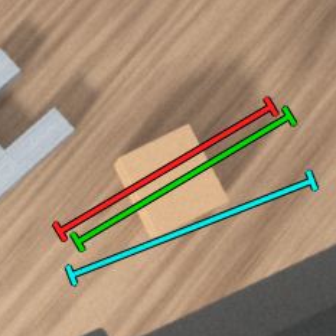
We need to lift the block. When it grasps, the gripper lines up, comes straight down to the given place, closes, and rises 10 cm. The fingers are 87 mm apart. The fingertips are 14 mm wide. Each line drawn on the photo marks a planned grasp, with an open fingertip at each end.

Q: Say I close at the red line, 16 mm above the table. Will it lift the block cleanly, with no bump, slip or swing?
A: Yes
